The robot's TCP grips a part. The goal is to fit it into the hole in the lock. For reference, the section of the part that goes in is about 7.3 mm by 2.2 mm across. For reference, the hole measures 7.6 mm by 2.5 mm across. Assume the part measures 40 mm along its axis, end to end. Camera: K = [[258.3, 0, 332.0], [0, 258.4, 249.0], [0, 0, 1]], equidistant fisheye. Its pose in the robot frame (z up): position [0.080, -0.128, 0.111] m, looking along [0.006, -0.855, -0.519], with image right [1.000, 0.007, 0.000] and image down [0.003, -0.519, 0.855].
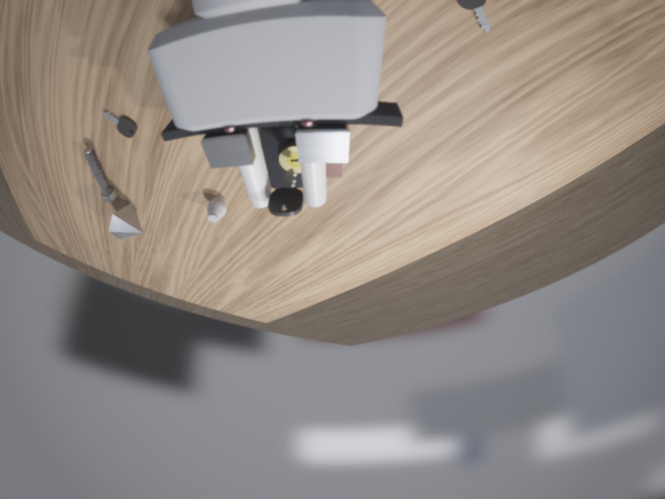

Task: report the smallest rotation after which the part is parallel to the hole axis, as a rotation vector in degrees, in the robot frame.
[2, 1, 0]

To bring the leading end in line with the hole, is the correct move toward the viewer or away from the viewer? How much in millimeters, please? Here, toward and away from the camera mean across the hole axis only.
Toward, 2.1 mm

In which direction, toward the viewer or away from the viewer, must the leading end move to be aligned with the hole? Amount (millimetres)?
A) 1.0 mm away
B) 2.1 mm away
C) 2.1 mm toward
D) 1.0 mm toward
C

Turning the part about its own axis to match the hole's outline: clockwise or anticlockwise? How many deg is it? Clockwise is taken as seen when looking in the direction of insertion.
Can't tell exactly from this view: probably between 18° clockwise and 11° anticlockwise. I'd look again from closer, or from another side.

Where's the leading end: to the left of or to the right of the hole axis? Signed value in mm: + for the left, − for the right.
1.7

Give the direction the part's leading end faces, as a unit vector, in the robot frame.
[0.02, -0.03, -1.00]

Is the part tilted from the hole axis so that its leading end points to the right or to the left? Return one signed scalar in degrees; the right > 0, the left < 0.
1

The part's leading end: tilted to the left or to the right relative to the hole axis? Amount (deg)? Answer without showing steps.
Right, 1°
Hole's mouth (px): [296, 160]
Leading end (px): [292, 169]
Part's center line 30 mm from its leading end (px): [285, 202]
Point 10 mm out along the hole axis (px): [294, 169]
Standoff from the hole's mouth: 7.8 mm
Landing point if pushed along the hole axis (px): [293, 162]
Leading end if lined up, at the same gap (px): [295, 167]
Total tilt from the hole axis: 2°
